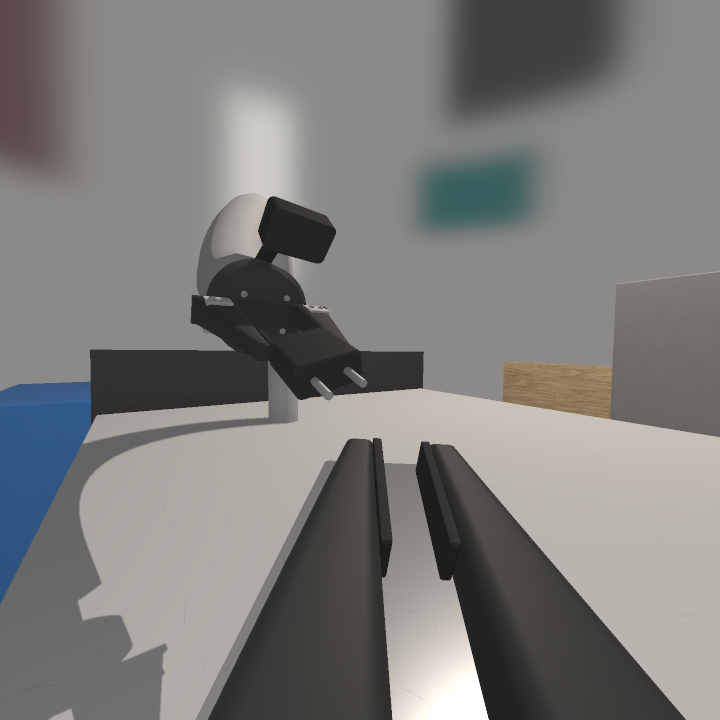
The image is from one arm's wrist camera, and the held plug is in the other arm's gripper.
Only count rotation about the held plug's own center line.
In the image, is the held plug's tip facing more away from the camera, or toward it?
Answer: toward
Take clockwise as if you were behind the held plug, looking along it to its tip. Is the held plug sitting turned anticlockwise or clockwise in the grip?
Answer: clockwise
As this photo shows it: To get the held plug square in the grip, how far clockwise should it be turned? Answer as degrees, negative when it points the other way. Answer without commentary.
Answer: 16
